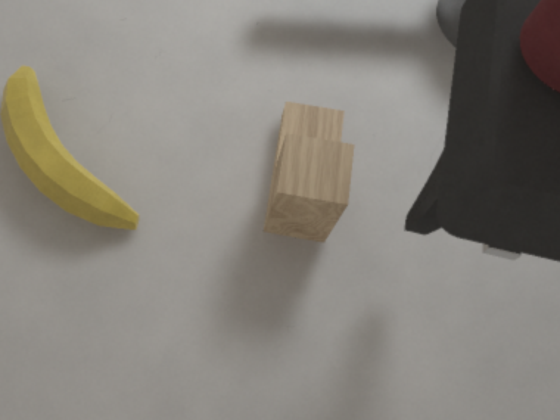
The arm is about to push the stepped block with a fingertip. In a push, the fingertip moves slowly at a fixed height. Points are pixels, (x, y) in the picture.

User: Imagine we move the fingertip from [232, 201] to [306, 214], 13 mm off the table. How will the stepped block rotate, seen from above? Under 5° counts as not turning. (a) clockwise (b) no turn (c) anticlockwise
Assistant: c
